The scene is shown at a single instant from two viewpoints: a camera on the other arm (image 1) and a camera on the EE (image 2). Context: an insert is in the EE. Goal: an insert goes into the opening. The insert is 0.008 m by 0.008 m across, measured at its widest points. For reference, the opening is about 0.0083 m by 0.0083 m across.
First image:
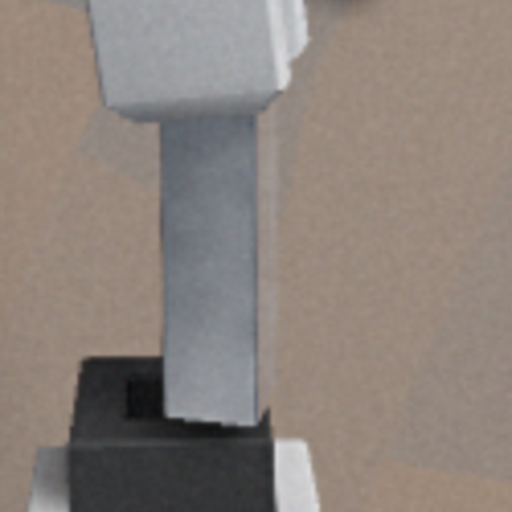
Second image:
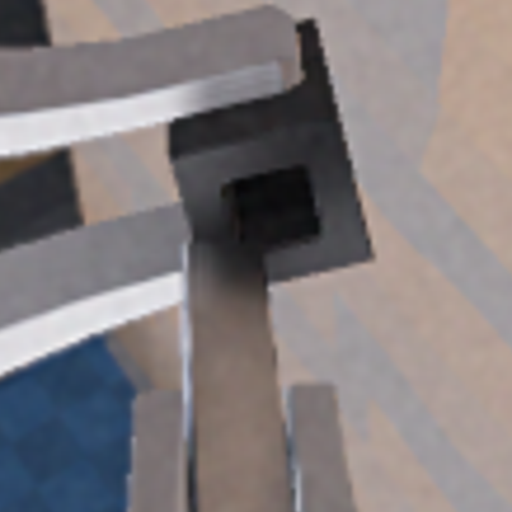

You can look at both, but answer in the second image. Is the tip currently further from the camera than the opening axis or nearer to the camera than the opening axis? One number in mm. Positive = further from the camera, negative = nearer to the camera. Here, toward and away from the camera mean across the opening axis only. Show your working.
The second image: tip at x=221, y=276, opening at x=273, y=211
The first image: tip at x=220, y=399, opening at x=171, y=395
Let g be the gap along the axis, d the offset away from the second image's camera, and s the offset to the right in the second image
s ≈ -5.9 mm
In the second image it looks 5.6 mm out along the axis: 0.52 g + 0.85 d + 0.03 s = 5.6
In the first image it looks -0.5 mm out along the axis: 0.9 g - 0.06 d + 0.43 s = -0.5
Solving: g = 2.6 mm, d = 5.2 mm
So: 5.2
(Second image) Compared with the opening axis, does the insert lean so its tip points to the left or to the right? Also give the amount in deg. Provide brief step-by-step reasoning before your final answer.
Tip at x=221, y=276
30 mm back along its center line: x=238, y=481
If it were straight, that would be at x=238, y=481
The difference has a component of 0.0 px to the right
At about 12.18 px/mm, that's 0.0 / 12.18 = 0.0 mm
Its rear end leans asin(0.0 / 30) = 0° that way
So: 0 degrees
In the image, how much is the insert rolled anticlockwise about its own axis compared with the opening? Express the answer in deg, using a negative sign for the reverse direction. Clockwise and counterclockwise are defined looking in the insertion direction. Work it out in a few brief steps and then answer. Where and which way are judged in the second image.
Across its tip, its midline runs from x=180, y=277 to x=261, y=276
Matched to the opening, that would run from x=181, y=286 to x=260, y=267
So it's rolled about 15° clockwise
So: -15
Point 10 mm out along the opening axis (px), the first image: x=169, y=290
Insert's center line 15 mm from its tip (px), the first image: x=219, y=231
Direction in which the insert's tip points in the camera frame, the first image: [0.01, 0.98, 0.21]
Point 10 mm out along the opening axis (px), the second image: x=282, y=266
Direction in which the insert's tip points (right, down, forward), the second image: [-0.05, -0.37, 0.93]
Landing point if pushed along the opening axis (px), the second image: x=219, y=261
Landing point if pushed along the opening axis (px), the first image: x=220, y=429
